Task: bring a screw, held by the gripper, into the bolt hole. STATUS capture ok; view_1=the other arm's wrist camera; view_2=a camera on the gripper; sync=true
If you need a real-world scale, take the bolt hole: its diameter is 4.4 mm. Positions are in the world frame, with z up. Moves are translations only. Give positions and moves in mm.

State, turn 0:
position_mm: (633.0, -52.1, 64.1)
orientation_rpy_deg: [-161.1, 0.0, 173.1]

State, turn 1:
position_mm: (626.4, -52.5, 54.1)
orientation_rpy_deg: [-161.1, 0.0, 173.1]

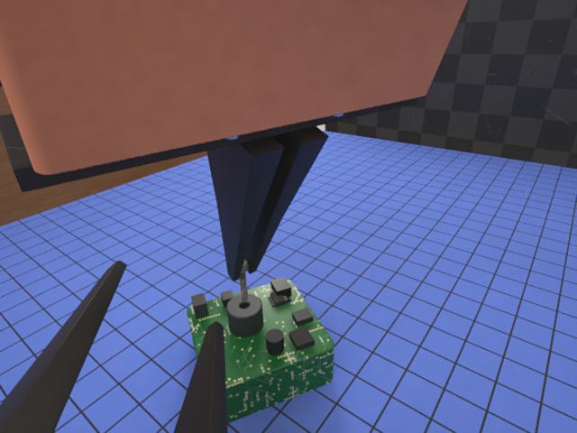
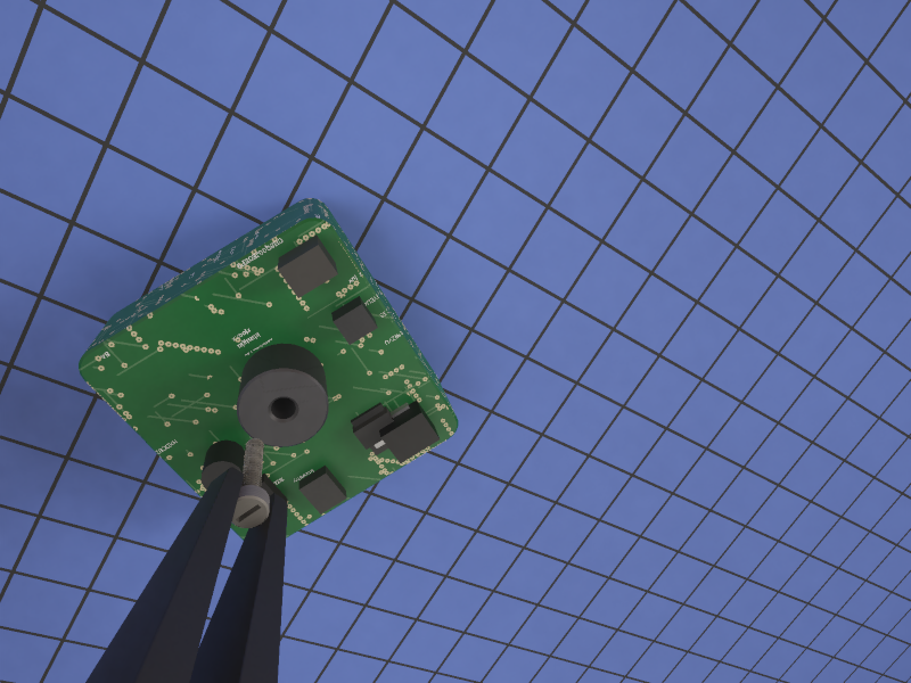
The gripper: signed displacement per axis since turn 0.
(-6.6, -0.4, -10.0)

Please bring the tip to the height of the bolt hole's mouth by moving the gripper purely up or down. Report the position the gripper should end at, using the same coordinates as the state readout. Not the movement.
(626.4, -52.5, 46.4)

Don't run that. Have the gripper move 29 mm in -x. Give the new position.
(597.4, -52.5, 54.1)
